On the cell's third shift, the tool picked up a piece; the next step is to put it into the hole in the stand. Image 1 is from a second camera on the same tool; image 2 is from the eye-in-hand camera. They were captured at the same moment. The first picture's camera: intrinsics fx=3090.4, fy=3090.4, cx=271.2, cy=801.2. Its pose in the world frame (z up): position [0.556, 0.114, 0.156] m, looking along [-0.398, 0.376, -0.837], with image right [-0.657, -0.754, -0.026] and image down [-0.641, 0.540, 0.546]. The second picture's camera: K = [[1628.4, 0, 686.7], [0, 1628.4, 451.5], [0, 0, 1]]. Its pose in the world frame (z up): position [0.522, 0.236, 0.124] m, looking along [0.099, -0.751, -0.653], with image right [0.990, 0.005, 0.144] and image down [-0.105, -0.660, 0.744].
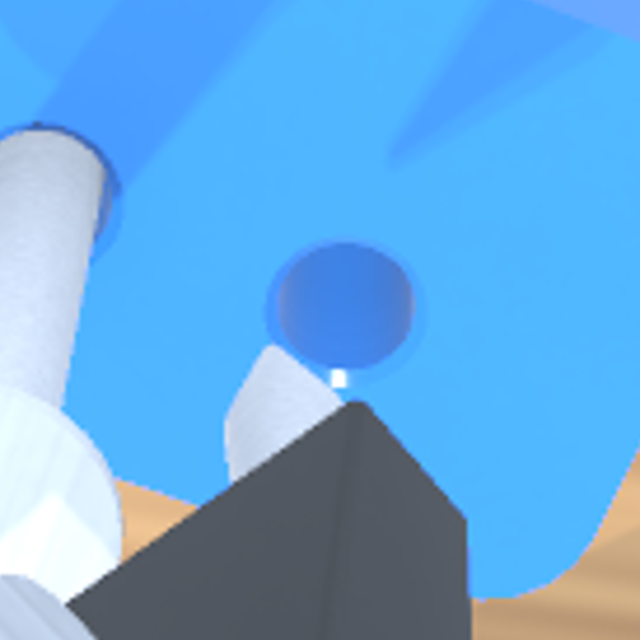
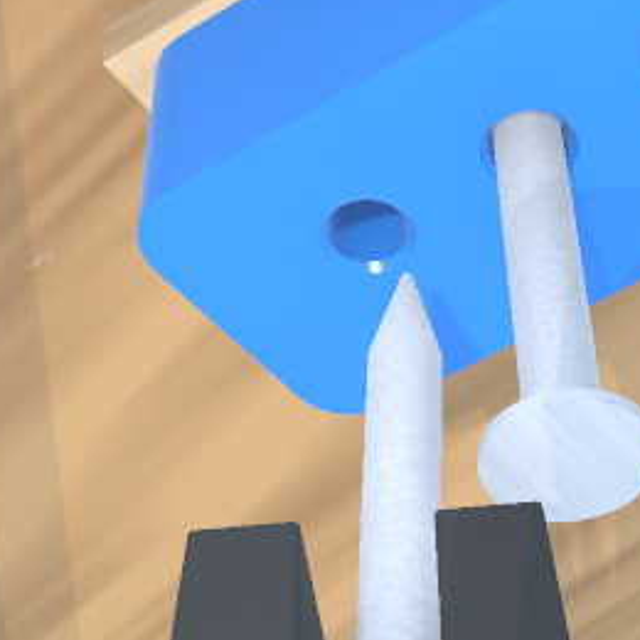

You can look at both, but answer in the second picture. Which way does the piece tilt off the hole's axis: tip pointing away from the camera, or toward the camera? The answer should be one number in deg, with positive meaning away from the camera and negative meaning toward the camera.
-5
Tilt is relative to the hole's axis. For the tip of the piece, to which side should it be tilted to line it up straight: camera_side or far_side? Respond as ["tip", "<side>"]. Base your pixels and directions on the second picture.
["tip", "far_side"]
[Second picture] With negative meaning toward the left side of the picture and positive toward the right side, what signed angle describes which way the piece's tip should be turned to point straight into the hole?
-3°
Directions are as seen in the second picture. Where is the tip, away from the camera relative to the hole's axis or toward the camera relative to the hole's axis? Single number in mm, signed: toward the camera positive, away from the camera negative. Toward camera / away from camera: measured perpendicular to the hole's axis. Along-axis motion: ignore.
2.0
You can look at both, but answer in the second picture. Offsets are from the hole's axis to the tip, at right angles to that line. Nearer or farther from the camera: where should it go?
farther
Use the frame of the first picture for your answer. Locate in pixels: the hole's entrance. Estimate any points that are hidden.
(346, 312)
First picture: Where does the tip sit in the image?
(271, 352)
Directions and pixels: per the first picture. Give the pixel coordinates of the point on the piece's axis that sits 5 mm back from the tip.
(281, 401)
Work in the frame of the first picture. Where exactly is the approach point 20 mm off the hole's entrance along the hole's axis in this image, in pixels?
(343, 518)
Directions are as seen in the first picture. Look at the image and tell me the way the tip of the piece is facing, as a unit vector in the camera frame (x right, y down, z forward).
[-0.08, -0.54, 0.84]
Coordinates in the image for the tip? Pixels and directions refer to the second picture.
(407, 276)
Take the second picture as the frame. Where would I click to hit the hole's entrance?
(367, 236)
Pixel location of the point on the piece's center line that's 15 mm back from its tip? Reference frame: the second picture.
(403, 438)
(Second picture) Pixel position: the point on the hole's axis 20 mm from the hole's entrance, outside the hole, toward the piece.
(372, 425)
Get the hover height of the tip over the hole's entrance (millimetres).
6.9
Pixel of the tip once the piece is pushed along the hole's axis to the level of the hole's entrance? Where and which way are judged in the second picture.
(404, 216)
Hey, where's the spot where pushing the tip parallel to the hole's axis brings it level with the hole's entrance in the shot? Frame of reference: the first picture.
(275, 288)
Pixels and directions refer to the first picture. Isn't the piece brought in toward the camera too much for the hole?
Yes
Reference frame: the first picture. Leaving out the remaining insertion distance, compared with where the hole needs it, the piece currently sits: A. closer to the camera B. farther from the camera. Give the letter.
A
